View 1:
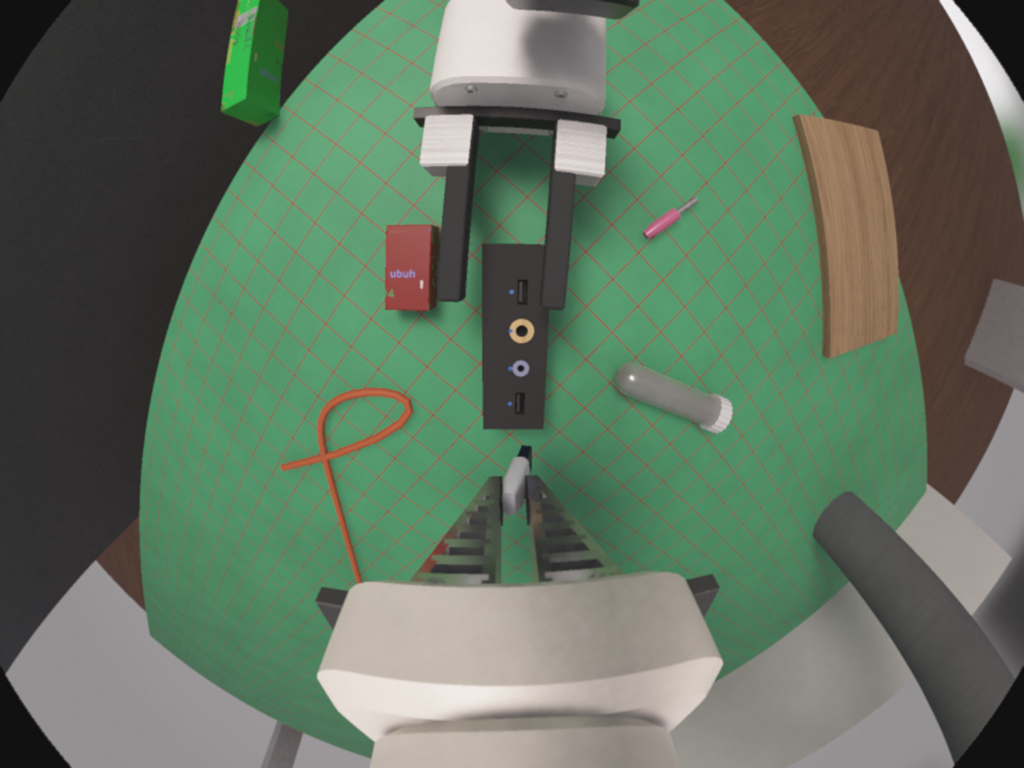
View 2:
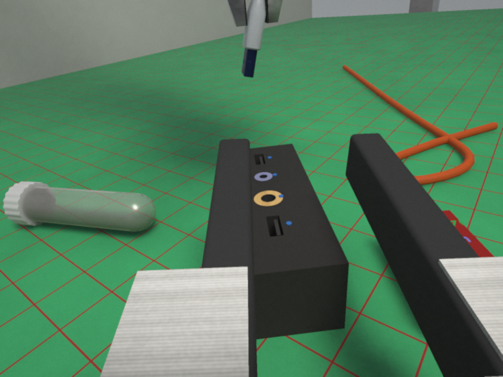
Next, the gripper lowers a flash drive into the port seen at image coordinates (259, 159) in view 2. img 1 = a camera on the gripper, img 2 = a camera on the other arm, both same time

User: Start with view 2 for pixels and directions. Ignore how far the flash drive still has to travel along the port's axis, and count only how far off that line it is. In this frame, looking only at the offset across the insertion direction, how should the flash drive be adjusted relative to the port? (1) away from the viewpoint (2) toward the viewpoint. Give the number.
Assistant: 2
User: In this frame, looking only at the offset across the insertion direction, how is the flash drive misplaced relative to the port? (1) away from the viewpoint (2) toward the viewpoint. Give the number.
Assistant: 1
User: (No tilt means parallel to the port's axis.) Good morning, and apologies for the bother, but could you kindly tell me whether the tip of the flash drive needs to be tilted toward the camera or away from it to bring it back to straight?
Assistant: Away
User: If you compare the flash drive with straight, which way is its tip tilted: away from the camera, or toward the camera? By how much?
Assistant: Toward the camera, 3 degrees
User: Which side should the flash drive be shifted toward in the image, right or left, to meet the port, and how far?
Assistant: Right, 2.3 mm
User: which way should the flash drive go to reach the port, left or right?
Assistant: right
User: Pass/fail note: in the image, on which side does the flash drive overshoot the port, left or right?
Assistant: Left
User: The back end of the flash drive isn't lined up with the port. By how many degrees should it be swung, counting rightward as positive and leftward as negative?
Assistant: -14°
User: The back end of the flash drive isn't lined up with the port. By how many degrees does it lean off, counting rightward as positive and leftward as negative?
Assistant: +14°
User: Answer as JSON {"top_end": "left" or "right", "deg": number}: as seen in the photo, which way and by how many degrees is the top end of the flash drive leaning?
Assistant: {"top_end": "right", "deg": 14}
